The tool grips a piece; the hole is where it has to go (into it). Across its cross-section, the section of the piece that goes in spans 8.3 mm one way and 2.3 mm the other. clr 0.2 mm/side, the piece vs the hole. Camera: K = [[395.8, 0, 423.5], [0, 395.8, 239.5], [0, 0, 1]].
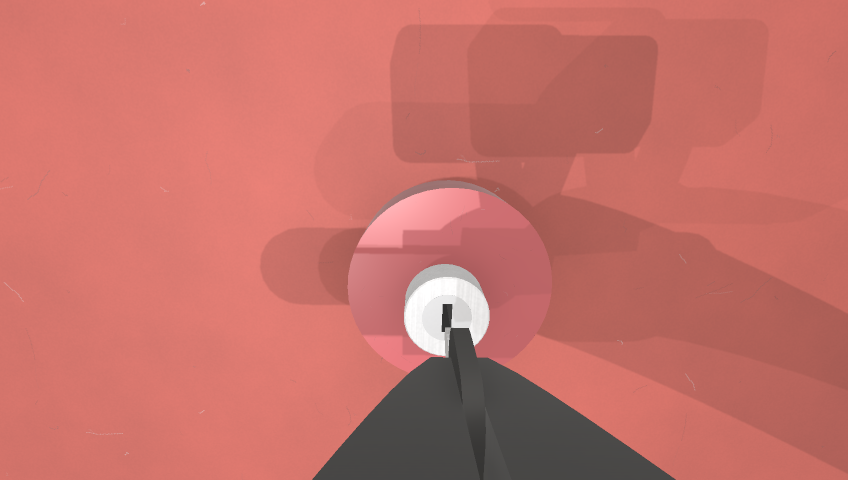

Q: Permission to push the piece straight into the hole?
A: Yes. It's lined up and straight, so push it straight in.
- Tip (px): (449, 331)
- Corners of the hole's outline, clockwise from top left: (442, 303), (452, 304), (451, 332), (441, 332)
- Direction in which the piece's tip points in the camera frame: [-0.01, -0.25, 0.97]
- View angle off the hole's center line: 26°
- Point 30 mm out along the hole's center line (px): (456, 380)
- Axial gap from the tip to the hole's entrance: 8.4 mm
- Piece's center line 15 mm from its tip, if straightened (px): (453, 363)
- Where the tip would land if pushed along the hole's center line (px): (446, 317)
